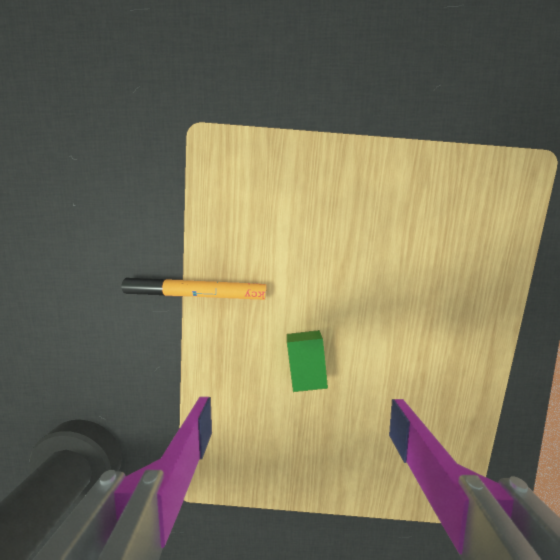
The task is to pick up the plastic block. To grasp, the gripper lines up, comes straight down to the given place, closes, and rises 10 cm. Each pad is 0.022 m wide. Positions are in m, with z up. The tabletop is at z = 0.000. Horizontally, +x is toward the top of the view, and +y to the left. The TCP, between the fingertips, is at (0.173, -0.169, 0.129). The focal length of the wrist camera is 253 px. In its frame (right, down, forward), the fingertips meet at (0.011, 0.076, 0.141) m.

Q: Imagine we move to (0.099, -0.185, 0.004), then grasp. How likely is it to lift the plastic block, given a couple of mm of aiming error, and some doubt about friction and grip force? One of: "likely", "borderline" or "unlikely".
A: unlikely

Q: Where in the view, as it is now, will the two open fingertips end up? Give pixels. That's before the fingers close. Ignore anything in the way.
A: (260, 399) and (352, 400)

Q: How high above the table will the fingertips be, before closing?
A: 0.004 m

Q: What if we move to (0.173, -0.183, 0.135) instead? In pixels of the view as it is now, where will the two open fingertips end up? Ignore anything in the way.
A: (235, 423) and (422, 425)

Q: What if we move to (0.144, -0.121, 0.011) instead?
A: (198, 362) and (294, 363)

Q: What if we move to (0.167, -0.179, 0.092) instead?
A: (240, 386) and (381, 388)

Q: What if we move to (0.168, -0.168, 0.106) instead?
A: (220, 397) and (374, 399)
